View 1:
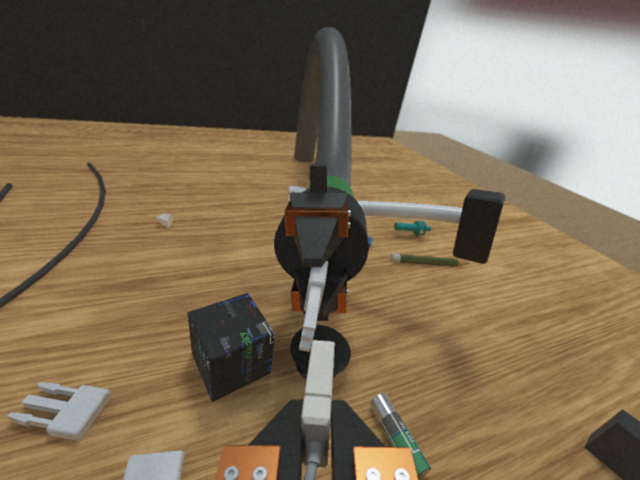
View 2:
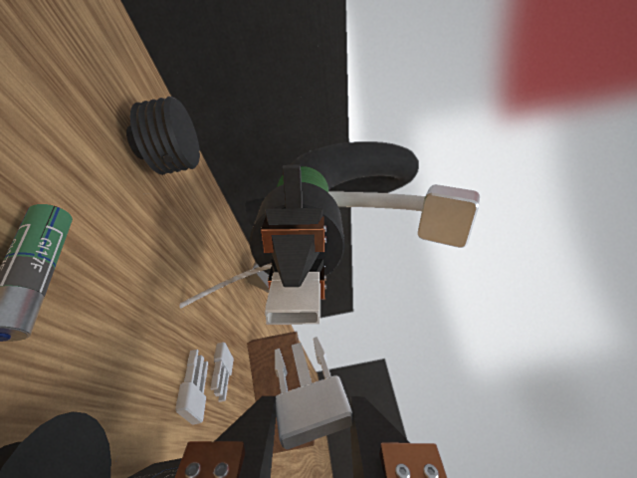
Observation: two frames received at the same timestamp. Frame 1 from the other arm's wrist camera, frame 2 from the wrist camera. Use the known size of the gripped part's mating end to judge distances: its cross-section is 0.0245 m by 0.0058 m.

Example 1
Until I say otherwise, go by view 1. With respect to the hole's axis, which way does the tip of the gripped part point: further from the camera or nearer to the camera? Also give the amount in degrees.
14 degrees further
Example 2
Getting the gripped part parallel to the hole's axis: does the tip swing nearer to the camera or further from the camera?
Nearer
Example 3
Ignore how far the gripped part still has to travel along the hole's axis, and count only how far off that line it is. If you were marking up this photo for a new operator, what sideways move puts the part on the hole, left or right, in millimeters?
Right, 9 mm
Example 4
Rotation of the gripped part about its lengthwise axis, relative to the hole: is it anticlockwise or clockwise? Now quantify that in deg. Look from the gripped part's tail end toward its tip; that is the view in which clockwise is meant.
9 degrees anticlockwise
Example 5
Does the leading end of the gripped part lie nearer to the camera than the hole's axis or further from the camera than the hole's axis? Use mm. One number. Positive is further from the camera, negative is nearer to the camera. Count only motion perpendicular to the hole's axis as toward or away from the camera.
-2
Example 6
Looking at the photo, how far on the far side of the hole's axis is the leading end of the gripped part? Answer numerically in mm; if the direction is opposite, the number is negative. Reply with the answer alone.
-2
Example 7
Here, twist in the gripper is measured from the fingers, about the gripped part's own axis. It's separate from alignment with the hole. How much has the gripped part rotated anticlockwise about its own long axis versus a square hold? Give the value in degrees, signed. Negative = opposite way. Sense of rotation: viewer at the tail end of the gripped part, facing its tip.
11
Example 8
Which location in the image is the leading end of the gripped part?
(306, 339)
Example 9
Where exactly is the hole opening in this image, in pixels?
(322, 363)
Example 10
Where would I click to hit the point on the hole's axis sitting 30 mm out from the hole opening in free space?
(327, 319)
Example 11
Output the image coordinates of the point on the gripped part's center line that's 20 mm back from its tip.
(312, 306)
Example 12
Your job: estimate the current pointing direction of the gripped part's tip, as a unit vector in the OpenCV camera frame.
[-0.12, 0.65, -0.75]
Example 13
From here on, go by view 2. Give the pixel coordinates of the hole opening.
(292, 317)
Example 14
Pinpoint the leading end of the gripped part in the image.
(297, 347)
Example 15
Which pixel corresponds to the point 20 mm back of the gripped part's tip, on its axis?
(305, 380)
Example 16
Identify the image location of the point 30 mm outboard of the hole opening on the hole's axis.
(287, 365)
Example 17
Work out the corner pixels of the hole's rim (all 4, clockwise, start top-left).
(267, 312), (317, 312), (317, 322), (268, 323)
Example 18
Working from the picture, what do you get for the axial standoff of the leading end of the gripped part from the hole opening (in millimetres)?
11
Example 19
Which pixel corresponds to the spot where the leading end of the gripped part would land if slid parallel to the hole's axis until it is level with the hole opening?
(298, 330)
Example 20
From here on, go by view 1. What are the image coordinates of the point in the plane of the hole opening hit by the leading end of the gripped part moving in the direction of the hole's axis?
(303, 357)
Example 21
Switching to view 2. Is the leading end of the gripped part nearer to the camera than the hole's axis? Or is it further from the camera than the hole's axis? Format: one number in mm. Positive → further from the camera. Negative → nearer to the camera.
9
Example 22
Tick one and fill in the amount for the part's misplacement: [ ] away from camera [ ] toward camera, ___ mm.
Away from camera, 9 mm
